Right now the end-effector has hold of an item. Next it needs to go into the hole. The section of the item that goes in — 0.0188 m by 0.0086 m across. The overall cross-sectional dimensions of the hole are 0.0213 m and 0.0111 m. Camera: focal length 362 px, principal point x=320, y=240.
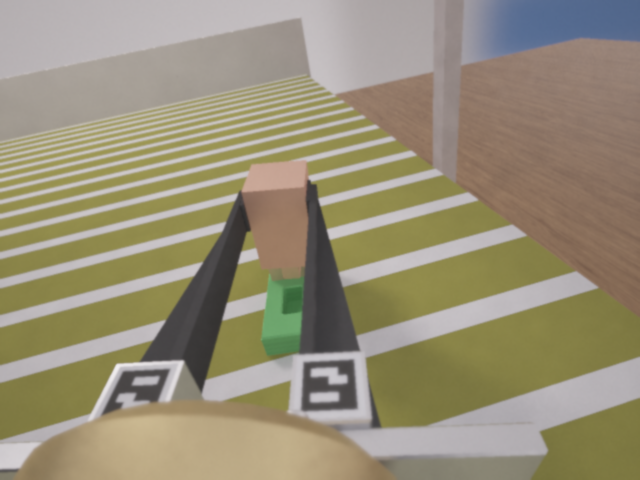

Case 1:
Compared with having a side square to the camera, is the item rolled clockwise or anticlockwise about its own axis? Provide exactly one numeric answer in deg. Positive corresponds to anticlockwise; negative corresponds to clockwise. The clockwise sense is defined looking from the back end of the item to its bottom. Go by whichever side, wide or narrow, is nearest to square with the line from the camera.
-11
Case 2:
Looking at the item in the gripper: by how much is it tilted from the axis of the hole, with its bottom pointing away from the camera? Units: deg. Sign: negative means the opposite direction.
4
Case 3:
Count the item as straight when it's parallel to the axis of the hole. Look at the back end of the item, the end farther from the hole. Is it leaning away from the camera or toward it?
Toward it
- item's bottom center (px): x=293, y=267
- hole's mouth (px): x=292, y=299
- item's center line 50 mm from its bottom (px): x=277, y=182
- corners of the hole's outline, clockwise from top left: x=283, y=288, x=301, y=285, x=301, y=311, x=281, y=314
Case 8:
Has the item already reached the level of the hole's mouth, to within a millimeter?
no
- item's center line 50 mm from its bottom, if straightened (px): x=270, y=181
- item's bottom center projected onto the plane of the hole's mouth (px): x=301, y=299
